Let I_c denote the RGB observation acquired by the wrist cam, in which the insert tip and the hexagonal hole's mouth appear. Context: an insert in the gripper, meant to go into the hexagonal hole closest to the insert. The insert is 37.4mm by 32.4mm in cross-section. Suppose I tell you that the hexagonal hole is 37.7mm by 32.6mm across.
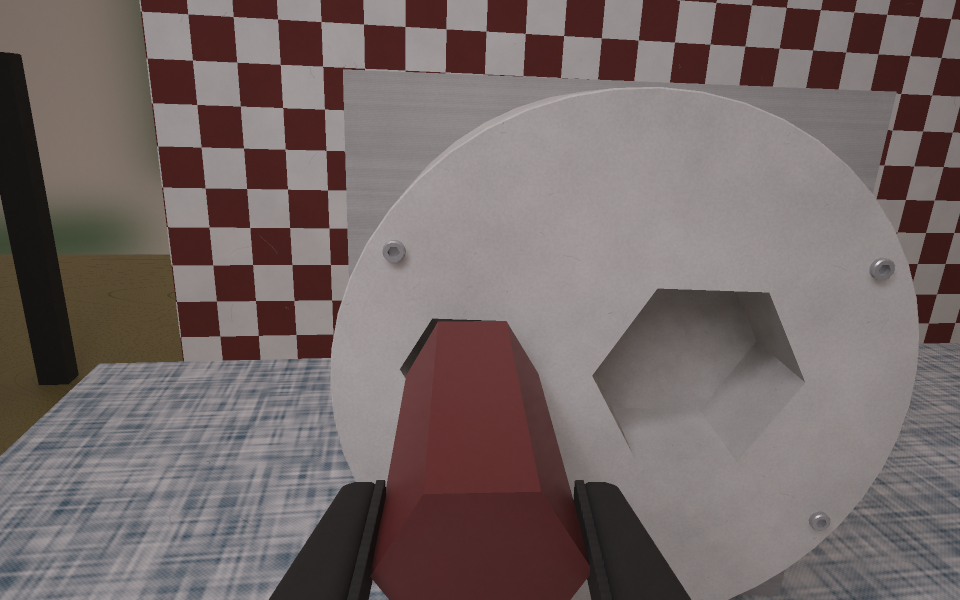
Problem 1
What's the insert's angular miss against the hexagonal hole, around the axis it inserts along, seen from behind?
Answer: 2.2 degrees counterclockwise
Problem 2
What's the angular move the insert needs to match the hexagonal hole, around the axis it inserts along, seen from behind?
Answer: 2.2 degrees clockwise
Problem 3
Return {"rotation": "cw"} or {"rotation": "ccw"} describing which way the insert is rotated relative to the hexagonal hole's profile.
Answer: {"rotation": "ccw"}
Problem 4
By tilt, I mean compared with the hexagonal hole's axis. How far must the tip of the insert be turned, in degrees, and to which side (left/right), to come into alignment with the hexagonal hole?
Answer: 1.8 degrees, right
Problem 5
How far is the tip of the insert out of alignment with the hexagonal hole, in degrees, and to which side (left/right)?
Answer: 1.8 degrees, left
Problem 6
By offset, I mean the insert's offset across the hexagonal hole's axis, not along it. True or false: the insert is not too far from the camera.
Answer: True
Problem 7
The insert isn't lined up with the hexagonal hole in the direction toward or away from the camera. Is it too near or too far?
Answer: Too near
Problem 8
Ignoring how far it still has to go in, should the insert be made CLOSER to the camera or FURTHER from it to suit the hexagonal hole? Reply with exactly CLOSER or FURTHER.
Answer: FURTHER
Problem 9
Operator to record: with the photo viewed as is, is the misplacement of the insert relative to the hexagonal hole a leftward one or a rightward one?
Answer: Rightward
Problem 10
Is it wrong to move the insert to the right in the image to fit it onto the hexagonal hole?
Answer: Yes
